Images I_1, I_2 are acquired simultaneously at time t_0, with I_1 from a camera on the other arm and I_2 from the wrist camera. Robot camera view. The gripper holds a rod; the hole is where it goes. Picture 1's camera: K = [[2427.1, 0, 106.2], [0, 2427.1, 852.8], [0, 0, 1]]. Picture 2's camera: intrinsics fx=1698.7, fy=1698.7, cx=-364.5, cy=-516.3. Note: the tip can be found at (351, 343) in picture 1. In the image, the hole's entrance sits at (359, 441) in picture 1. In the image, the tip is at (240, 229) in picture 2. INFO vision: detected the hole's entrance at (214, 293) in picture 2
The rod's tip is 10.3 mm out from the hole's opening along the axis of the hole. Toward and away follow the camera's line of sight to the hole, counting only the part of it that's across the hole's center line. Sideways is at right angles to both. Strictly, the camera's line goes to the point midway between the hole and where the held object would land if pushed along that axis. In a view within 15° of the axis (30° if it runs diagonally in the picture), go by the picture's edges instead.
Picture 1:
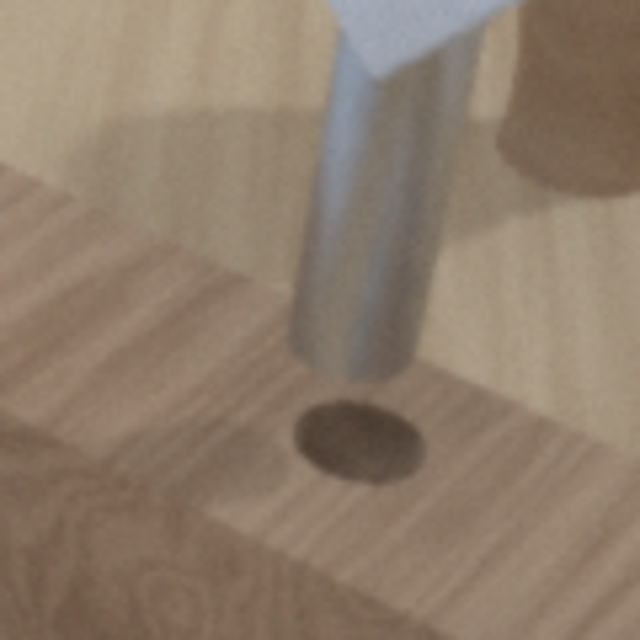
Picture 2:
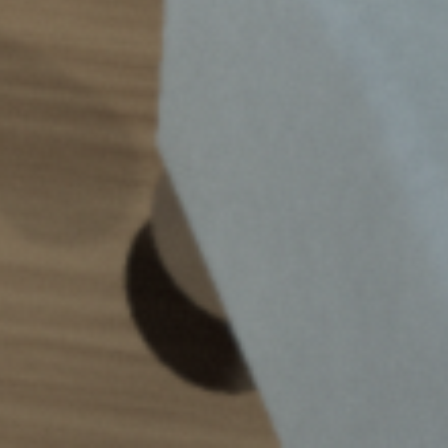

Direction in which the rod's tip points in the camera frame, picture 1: [-0.09, 0.70, 0.70]
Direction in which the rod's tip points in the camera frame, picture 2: [0.00, 0.57, 0.82]
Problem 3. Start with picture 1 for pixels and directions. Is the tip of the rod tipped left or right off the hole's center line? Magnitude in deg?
2° right
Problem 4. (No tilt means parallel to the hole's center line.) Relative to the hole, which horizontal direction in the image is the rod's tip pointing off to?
Right
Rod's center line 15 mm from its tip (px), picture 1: (379, 198)
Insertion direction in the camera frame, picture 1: [-0.12, 0.69, 0.71]
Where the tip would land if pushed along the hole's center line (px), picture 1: (331, 434)
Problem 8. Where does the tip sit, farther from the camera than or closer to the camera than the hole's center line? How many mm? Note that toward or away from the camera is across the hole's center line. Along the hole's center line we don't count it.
0.2 mm farther
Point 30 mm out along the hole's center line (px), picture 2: (360, 219)
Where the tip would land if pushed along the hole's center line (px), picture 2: (199, 253)
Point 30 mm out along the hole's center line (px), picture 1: (425, 159)
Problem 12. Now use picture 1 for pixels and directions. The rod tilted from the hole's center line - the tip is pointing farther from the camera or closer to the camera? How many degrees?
1° closer
